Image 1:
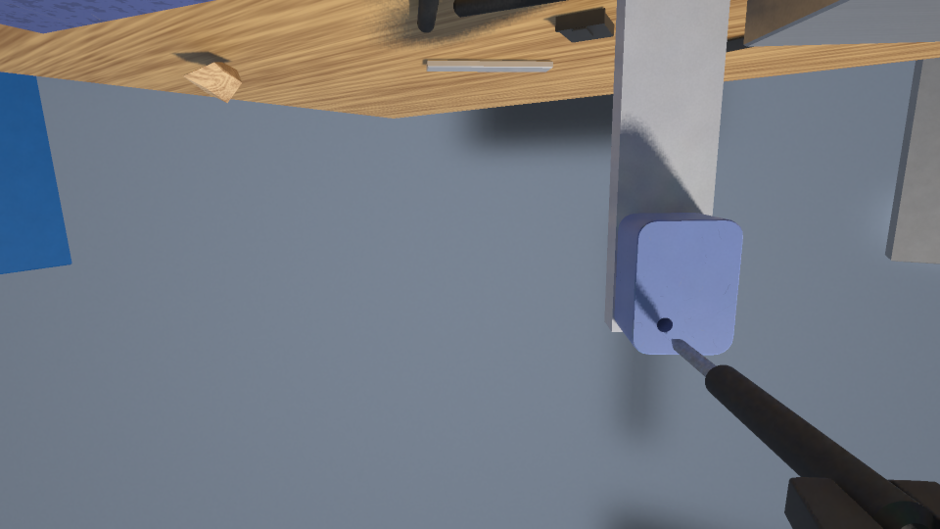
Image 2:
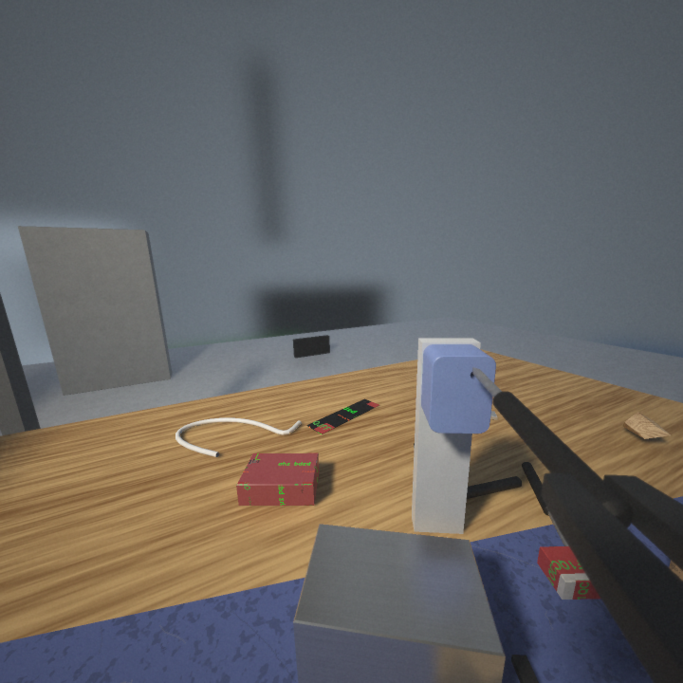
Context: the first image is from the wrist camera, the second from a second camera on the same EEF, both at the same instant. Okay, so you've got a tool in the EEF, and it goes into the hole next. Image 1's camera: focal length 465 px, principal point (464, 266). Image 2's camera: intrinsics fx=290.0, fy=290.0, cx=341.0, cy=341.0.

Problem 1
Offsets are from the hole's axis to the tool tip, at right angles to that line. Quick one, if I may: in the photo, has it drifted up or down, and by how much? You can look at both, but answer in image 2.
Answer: Up, 4.6 mm

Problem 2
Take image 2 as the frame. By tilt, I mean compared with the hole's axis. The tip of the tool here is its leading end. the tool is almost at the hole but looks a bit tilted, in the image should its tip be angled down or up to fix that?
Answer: its tip should be angled down.

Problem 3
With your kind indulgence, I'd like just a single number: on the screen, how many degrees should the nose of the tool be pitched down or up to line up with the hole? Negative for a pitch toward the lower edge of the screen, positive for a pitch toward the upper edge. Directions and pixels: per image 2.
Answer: -3°

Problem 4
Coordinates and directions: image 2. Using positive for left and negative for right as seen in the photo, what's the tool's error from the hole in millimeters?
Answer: +2.3 mm

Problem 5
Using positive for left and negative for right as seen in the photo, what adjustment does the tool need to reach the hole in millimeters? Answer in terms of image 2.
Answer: -2.3 mm
